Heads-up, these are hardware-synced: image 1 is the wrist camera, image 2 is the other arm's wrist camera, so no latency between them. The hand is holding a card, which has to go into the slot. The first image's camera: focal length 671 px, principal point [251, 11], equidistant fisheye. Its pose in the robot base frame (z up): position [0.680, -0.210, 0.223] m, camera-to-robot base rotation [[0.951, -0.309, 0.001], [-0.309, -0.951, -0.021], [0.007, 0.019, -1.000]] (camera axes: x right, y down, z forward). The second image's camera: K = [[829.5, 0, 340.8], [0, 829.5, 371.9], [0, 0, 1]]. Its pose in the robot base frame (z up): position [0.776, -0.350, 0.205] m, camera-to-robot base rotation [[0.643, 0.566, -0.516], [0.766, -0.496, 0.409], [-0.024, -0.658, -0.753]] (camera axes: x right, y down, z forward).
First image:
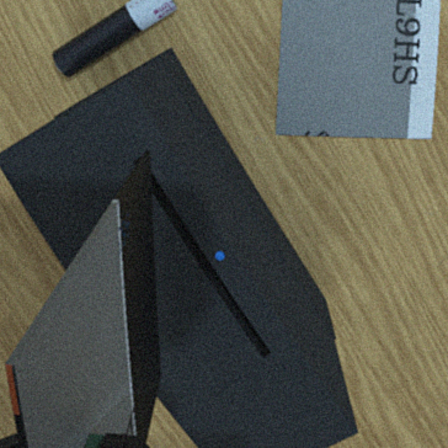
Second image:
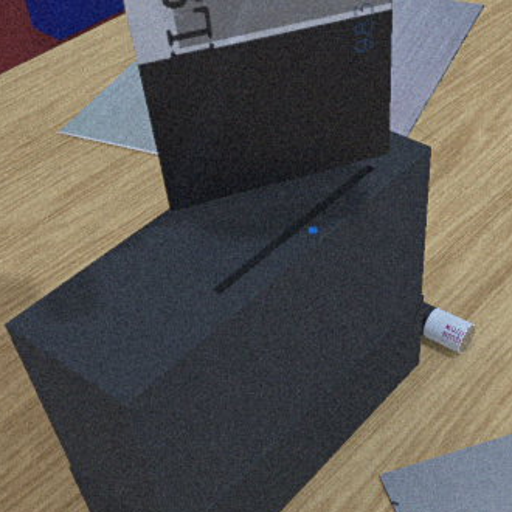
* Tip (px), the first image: [153, 270]
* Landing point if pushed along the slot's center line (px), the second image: [284, 198]
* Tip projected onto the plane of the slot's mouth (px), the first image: [156, 261]
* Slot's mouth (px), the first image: [204, 263]
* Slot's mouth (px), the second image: [299, 224]

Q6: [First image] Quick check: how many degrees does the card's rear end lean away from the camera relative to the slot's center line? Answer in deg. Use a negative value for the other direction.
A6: 0

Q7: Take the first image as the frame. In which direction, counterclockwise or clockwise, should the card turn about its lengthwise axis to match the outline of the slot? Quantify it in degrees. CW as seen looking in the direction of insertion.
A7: Counterclockwise, 30 degrees

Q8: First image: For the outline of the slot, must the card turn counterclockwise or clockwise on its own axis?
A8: Counterclockwise
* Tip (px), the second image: [283, 181]
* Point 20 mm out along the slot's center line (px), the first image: [198, 302]
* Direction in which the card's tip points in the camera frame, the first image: [-0.01, -0.02, 1.00]
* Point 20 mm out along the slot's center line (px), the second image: [293, 149]

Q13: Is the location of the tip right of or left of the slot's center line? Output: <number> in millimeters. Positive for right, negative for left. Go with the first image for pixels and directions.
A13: -10.4

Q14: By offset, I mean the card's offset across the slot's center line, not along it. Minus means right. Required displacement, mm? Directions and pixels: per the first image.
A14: -10.4 mm
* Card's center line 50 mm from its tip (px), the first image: [110, 397]
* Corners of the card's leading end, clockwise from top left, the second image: [175, 208], [382, 153], [384, 155], [176, 210]
